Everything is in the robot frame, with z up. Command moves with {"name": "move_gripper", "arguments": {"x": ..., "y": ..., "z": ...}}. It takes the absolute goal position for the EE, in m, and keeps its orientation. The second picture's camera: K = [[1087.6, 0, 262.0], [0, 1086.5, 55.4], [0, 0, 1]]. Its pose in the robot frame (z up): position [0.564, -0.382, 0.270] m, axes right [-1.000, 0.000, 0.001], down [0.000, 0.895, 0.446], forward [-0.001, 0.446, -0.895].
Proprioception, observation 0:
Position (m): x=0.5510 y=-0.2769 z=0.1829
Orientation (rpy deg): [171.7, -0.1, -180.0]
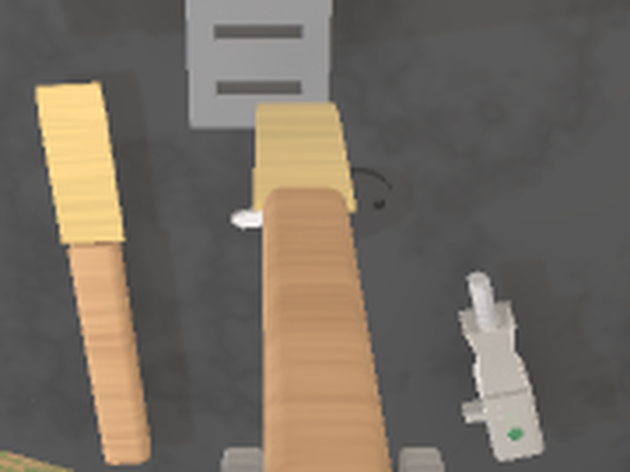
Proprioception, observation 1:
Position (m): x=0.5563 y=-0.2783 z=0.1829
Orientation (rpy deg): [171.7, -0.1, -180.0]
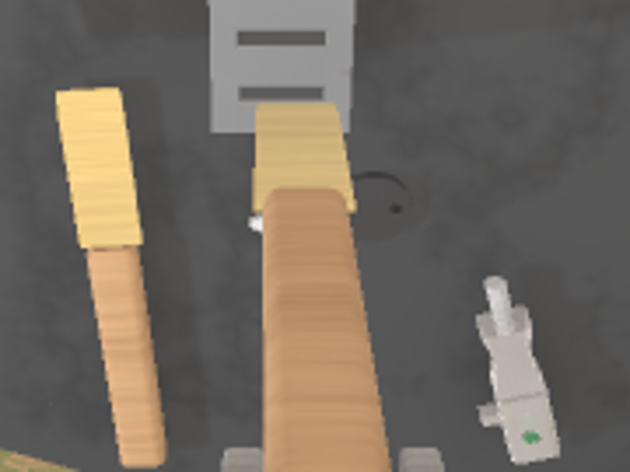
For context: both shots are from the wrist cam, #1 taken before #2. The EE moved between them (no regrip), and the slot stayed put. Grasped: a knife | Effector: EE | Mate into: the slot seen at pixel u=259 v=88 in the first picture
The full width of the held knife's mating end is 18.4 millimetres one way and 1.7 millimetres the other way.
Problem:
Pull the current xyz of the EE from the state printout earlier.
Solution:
x=0.5563 y=-0.2783 z=0.1829

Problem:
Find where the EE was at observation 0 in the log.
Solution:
x=0.5510 y=-0.2769 z=0.1829

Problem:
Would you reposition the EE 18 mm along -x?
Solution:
{"name": "move_gripper", "arguments": {"x": 0.5383, "y": -0.2783, "z": 0.1829}}

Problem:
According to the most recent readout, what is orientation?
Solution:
[171.7, -0.1, -180.0]
